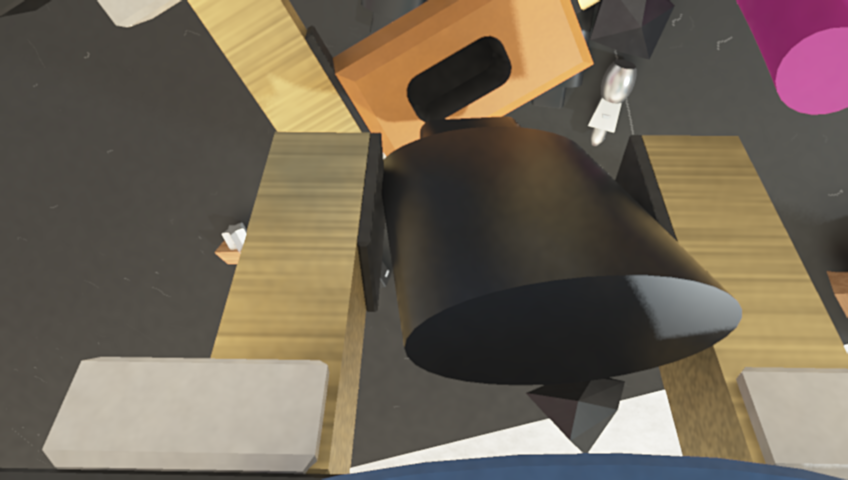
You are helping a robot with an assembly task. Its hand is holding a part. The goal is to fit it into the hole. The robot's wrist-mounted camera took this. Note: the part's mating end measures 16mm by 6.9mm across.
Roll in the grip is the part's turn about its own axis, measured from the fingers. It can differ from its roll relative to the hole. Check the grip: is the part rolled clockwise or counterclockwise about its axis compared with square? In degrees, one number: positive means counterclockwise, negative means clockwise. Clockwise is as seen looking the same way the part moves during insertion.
1
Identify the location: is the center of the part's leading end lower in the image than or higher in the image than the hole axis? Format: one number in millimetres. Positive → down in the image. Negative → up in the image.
7.1
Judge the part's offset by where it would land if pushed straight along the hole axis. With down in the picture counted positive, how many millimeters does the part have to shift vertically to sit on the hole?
-7.1 mm
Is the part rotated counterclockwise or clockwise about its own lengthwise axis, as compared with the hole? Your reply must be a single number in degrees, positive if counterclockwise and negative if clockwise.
-27
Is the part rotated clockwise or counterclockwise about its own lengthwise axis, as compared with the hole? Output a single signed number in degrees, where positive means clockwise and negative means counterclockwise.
27
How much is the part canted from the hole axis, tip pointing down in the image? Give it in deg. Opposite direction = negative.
-1
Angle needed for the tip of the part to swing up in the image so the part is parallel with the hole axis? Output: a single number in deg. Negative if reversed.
-1
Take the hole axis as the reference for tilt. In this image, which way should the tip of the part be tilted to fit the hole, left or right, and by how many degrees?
Left, 2 degrees
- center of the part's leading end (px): (468, 137)
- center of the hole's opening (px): (459, 80)
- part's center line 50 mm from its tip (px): (573, 324)
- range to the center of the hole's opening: 10.4 cm
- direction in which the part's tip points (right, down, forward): [-0.12, -0.48, 0.87]
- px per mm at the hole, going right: 5.8
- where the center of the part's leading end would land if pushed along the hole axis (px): (456, 122)
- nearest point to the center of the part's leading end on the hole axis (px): (471, 93)
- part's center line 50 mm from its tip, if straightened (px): (598, 312)
